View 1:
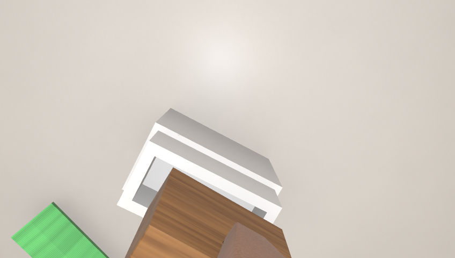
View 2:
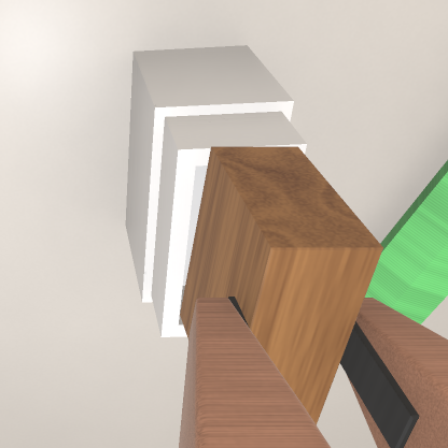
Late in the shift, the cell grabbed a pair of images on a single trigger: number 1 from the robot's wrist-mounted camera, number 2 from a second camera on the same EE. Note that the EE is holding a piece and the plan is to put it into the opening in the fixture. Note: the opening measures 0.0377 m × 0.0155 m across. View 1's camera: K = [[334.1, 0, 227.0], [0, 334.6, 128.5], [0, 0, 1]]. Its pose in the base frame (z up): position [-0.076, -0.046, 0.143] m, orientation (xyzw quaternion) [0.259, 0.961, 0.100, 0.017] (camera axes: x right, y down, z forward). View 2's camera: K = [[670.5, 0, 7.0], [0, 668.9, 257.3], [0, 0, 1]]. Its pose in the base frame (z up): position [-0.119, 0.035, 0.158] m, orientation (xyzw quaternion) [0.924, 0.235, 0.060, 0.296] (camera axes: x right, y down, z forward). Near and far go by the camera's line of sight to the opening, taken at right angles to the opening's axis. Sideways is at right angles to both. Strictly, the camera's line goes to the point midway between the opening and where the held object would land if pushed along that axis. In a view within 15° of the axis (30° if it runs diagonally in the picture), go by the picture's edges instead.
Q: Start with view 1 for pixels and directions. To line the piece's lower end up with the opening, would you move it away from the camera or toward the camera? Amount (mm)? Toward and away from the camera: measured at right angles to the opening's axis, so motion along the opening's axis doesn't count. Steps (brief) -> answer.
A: View 1: leading end at (215, 218), opening at (200, 206)
View 2: leading end at (233, 236), opening at (226, 250)
Let g be the gap along the axis, d the offset away from view 1's camera, and s the offset to the right in view 1
s ≈ 4.9 mm
In view 1 it looks 2.9 mm out along the axis: 0.42 g + 0.91 d - 0.05 s = 2.9
In view 2 it looks -1.9 mm out along the axis: 0.61 g + 0.02 d - 0.79 s = -1.9
Solving: g = 3.2 mm, d = 2.0 mm
Final answer: toward, 2.0 mm
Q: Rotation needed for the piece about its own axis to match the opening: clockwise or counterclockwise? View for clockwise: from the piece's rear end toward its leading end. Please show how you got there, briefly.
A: Across its leading end, its midline runs from (160, 187) to (268, 248)
Matched to the opening, that would run from (158, 191) to (270, 244)
So it's rolled about 4° clockwise
Final answer: counterclockwise
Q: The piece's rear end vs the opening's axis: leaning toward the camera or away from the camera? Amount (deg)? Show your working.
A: If it were straight, the piece would be seen about 27° from end-on
It's seen about 28° from end-on
Its rear end leans 28 - 27 = 1° away from the camera, so its leading end points toward the camera
Final answer: away, 1 degree
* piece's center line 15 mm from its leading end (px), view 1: (214, 248)
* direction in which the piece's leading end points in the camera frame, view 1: [-0.02, -0.23, 0.97]
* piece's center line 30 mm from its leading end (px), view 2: (289, 343)
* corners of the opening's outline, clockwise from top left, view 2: (195, 166), (283, 162), (253, 322), (178, 324)
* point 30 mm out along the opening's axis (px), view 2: (271, 357)
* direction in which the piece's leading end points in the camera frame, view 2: [0.00, -0.56, 0.83]
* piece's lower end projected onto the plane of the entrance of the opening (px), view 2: (229, 227)
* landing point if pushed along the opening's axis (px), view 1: (215, 213)
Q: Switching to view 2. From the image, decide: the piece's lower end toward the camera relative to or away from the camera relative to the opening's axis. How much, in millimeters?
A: toward, 4.8 mm
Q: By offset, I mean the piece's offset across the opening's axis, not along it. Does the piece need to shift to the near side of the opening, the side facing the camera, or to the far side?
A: far
